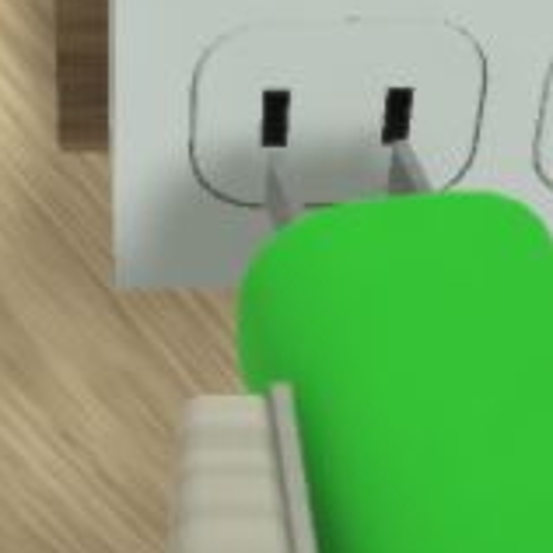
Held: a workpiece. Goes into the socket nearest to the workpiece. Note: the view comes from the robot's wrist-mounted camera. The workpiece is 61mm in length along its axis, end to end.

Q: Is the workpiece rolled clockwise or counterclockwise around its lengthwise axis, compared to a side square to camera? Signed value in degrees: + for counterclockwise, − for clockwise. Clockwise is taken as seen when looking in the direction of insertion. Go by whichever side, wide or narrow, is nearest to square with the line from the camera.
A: -22
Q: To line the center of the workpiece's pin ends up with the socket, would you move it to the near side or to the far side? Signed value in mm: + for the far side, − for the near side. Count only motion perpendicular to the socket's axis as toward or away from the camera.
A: -1
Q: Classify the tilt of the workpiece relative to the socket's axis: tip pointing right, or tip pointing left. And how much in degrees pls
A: left, 7 deg
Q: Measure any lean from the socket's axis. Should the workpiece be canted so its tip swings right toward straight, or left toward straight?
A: Right
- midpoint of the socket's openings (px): [336, 117]
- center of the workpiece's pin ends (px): [334, 169]
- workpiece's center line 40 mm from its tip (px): [473, 485]
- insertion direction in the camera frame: [0.00, -0.53, 0.85]
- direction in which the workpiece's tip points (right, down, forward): [-0.13, -0.52, 0.84]
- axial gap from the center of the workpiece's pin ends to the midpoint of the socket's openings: 7 mm
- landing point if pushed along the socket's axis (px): [324, 125]
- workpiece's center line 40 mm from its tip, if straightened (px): [409, 491]
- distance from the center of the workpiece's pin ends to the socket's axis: 2 mm
